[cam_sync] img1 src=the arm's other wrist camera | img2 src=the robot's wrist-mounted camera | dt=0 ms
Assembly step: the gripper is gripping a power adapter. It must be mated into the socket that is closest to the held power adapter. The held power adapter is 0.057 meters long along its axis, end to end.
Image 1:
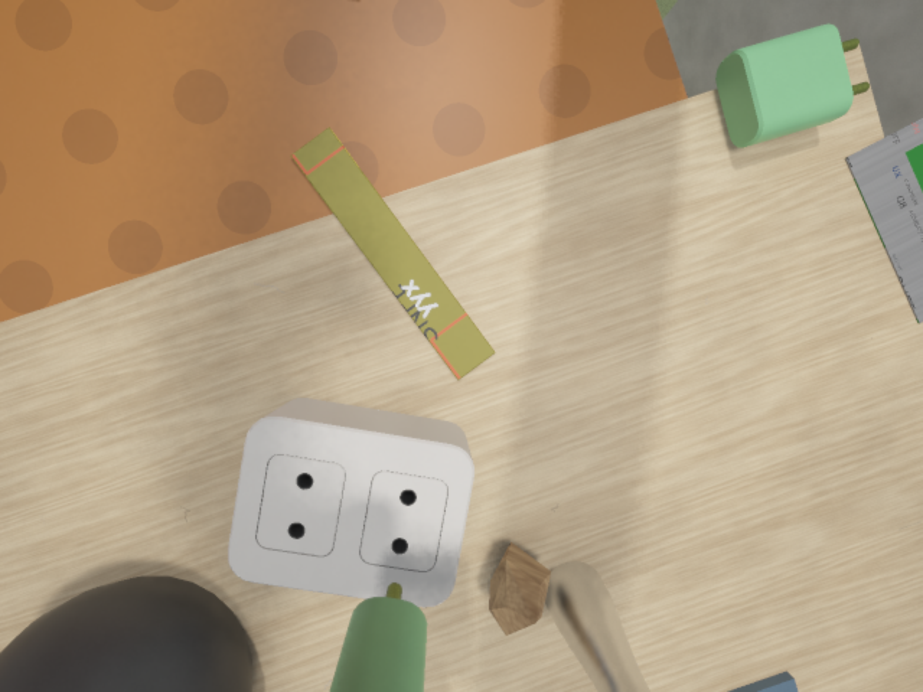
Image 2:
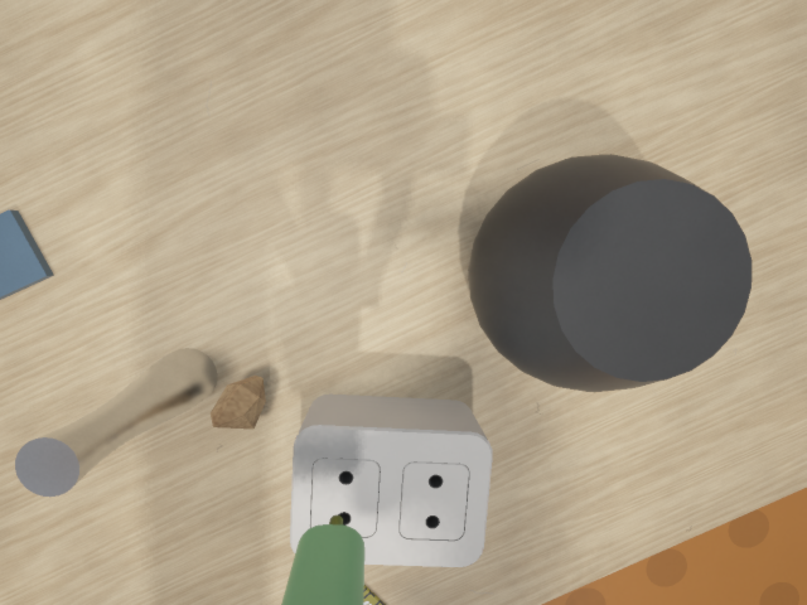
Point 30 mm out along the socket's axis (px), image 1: (397, 569)
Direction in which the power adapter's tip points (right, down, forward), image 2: [-0.05, -0.04, 1.00]
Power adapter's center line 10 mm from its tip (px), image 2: (331, 572)

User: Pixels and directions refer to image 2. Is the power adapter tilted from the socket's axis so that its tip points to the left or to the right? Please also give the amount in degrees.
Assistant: 1° left
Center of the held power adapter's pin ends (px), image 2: (334, 548)
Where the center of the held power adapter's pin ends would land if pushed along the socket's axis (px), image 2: (345, 478)
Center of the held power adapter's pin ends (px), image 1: (389, 618)
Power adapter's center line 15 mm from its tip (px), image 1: (381, 664)
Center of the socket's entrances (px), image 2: (345, 498)

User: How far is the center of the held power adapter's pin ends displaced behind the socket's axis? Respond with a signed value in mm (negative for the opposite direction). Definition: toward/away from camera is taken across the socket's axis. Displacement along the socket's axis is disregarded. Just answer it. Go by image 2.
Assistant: -9.4

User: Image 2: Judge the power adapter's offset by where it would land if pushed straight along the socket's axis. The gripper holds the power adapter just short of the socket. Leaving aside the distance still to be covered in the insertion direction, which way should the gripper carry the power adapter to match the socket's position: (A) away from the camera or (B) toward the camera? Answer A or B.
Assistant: A
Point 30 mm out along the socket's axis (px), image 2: (336, 554)
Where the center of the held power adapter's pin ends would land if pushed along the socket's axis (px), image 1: (400, 546)

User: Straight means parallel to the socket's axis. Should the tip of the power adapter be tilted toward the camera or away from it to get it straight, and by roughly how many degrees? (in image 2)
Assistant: Toward the camera, 4°

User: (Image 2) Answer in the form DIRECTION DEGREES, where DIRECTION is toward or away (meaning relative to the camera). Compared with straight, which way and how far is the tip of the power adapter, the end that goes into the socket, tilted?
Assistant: away 4
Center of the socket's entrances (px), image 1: (404, 521)
